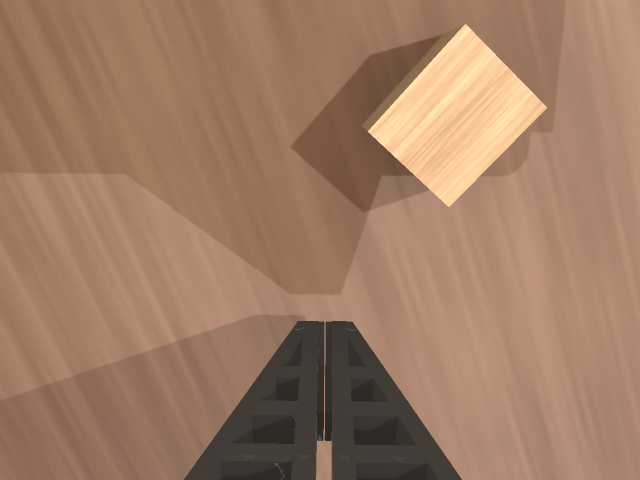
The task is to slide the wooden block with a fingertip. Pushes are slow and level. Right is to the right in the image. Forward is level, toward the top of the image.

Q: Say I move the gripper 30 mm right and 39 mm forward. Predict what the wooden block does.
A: It slides, and turns counterclockwise by about 30° (seen from above).

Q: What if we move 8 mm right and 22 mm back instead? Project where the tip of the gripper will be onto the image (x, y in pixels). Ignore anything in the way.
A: [355, 416]

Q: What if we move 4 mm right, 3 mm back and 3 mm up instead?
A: [341, 354]

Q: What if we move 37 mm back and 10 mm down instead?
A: [324, 443]
